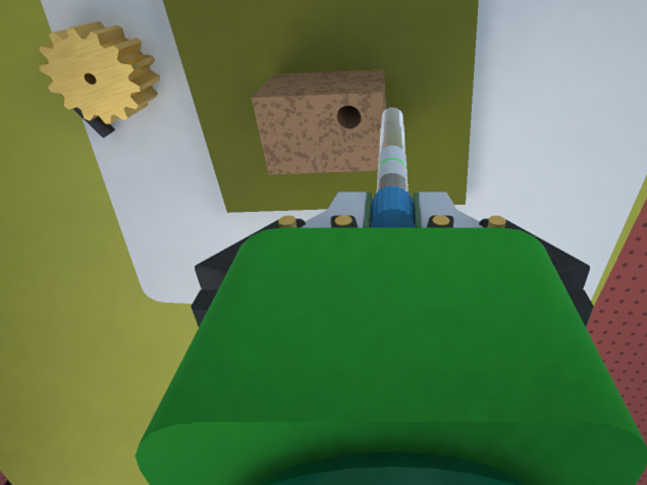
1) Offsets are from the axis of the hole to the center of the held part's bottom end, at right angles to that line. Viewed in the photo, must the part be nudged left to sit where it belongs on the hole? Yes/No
Yes
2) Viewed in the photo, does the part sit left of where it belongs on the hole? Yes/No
No
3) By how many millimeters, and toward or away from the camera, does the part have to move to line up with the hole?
4 mm away from the camera.
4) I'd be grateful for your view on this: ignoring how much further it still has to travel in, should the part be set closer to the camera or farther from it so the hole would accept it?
farther
